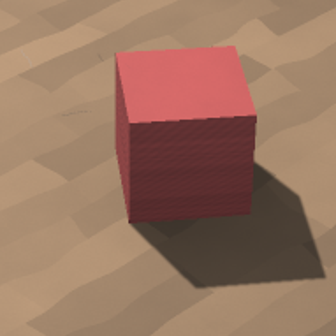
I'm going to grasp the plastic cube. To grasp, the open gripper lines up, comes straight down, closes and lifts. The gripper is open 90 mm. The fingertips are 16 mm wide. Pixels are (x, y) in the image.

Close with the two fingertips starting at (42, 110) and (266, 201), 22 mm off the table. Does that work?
No
